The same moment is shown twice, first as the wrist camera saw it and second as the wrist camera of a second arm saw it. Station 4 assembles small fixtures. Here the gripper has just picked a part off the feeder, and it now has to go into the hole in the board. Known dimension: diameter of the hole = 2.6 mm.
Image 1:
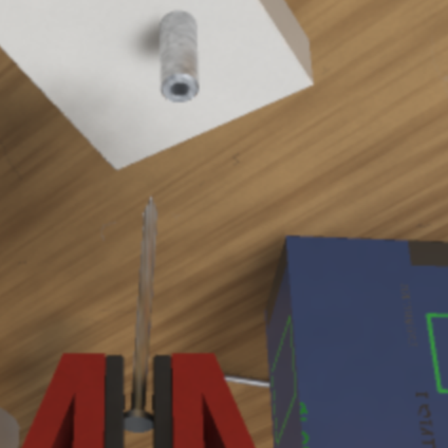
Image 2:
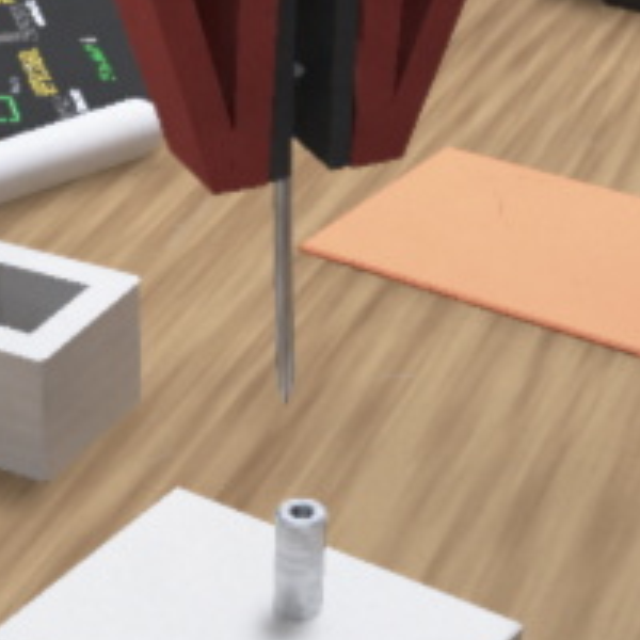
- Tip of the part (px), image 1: (151, 196)
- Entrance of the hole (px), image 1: (179, 90)
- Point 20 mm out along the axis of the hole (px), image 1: (182, 200)
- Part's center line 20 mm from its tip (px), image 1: (143, 319)
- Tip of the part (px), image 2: (285, 403)
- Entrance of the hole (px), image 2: (301, 510)
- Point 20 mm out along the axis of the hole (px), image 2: (309, 348)
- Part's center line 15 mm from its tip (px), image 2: (283, 272)
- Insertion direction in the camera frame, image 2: [0.06, 0.81, 0.59]
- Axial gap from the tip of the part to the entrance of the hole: 16 mm
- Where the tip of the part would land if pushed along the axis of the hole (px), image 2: (280, 536)
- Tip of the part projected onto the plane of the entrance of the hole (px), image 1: (151, 108)
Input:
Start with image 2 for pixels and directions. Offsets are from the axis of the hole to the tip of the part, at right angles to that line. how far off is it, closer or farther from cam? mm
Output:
closer, 5 mm
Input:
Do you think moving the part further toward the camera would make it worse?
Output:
Yes
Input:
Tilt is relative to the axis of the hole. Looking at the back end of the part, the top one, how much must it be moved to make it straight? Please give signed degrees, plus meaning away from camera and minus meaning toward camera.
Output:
+2°
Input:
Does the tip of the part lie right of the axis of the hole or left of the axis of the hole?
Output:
Left
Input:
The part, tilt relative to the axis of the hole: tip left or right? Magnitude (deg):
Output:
3° right
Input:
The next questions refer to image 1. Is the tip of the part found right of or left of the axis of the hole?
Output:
Left
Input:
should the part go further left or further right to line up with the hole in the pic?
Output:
further right
